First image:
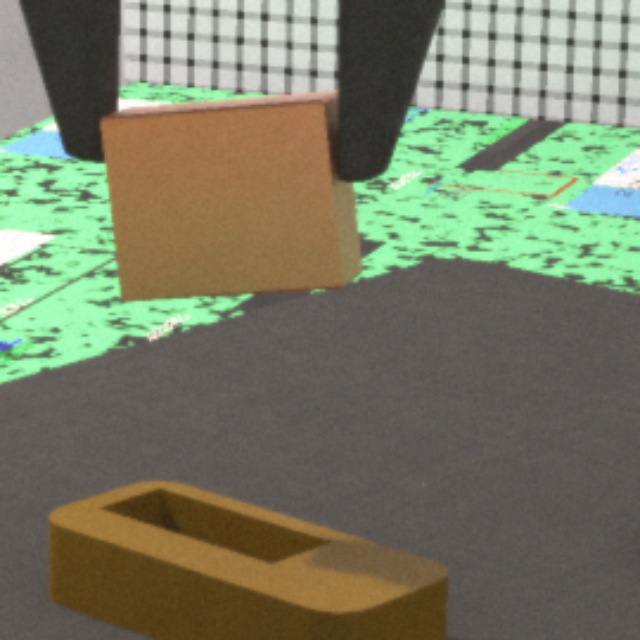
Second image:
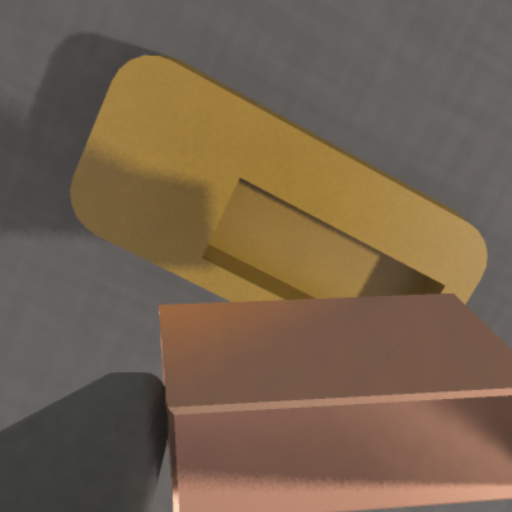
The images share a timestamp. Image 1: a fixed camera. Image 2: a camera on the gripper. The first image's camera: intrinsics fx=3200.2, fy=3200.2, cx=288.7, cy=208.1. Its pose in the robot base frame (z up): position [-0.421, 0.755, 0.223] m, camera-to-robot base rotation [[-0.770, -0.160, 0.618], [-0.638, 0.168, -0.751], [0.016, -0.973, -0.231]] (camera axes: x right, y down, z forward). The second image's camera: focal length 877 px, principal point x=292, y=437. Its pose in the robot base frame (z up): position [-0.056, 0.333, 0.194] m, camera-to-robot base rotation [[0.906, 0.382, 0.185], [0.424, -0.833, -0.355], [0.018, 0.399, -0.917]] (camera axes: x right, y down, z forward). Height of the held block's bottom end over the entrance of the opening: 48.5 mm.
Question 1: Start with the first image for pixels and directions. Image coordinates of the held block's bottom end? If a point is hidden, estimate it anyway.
x=242, y=288

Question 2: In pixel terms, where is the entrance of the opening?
x=213, y=524

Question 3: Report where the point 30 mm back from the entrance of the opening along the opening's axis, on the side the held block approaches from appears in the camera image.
x=215, y=378

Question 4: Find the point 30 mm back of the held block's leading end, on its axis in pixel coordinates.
x=225, y=135

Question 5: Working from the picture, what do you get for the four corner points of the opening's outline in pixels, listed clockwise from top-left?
x=98, y=508, x=159, y=488, x=333, y=542, x=271, y=564

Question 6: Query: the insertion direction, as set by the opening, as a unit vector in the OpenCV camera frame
[-0.02, 0.97, 0.23]

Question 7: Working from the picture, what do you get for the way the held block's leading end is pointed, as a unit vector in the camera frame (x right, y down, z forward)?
[0.11, 0.99, 0.13]

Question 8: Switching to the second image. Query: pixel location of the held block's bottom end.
x=307, y=345

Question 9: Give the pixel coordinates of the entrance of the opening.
x=324, y=271

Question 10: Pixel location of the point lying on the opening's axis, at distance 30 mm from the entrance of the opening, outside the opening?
x=333, y=311

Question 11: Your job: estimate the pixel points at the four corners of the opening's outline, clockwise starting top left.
x=240, y=177, x=445, y=285, x=402, y=358, x=201, y=258

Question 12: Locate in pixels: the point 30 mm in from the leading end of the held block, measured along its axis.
x=351, y=433

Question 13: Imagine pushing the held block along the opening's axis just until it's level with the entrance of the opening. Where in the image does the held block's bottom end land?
x=299, y=273

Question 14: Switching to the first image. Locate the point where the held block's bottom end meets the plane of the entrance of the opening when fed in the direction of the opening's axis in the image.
x=239, y=526

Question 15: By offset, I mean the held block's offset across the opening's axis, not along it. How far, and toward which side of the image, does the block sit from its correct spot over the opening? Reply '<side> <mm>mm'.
right 5mm

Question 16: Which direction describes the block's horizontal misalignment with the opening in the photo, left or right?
Right

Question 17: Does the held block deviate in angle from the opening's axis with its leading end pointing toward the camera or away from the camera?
toward

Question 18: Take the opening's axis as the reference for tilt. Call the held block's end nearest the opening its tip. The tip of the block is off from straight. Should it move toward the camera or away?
away

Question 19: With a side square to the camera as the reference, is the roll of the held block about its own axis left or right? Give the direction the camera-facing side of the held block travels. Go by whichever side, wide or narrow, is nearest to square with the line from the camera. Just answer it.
left

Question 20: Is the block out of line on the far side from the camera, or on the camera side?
On the camera side, 1 mm.

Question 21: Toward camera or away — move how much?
1 mm away from the camera.

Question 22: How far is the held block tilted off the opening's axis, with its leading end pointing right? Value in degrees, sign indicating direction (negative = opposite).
7

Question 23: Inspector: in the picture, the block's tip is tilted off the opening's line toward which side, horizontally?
Right

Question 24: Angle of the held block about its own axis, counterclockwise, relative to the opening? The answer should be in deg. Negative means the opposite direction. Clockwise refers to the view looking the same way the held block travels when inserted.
27
